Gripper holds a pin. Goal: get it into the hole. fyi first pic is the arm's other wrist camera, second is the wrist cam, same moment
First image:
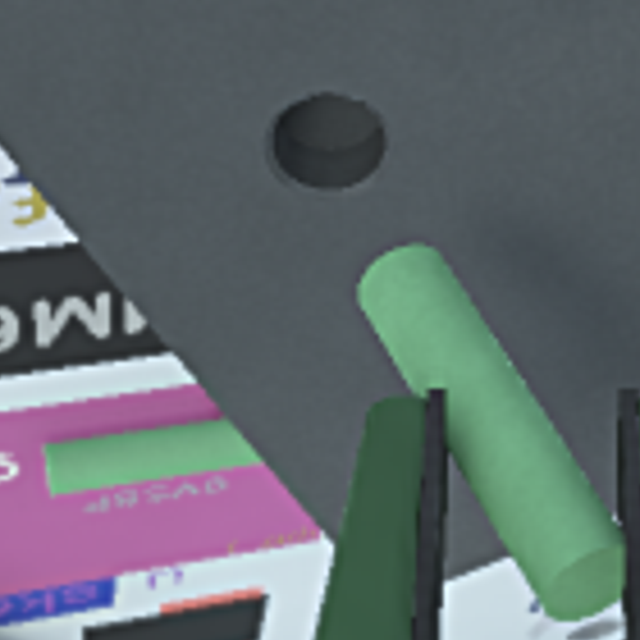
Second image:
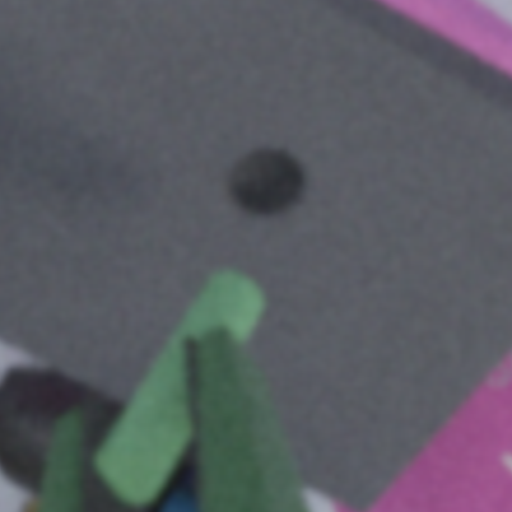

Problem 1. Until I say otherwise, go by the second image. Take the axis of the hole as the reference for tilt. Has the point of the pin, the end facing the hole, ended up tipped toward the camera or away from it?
Toward the camera

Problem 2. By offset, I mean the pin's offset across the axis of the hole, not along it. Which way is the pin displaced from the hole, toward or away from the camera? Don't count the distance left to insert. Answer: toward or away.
away

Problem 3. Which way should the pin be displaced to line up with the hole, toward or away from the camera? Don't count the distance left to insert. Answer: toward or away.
toward

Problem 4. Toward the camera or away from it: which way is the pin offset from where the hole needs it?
Away

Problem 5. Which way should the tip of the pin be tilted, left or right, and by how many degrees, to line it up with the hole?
Left, 21.0 degrees

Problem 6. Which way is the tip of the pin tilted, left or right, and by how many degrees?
Right, 21.0 degrees

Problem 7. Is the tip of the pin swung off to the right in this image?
Yes.

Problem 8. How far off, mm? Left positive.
4 mm
